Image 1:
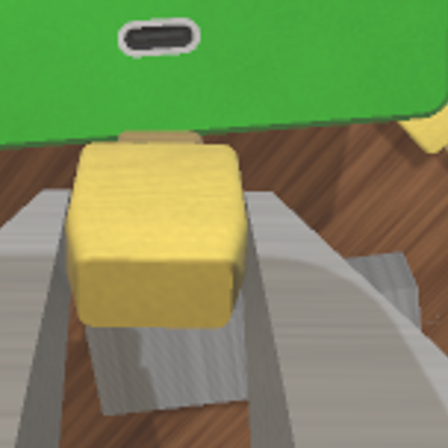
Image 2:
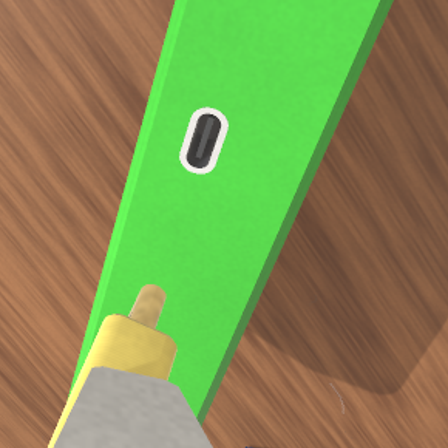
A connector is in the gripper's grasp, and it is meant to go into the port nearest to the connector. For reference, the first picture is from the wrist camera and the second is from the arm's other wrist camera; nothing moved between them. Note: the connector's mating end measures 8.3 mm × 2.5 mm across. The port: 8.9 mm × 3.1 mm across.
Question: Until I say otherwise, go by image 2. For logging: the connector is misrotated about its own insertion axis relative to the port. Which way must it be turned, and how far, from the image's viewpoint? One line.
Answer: counterclockwise 5 degrees

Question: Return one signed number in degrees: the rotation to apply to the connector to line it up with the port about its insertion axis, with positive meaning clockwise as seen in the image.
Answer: -5
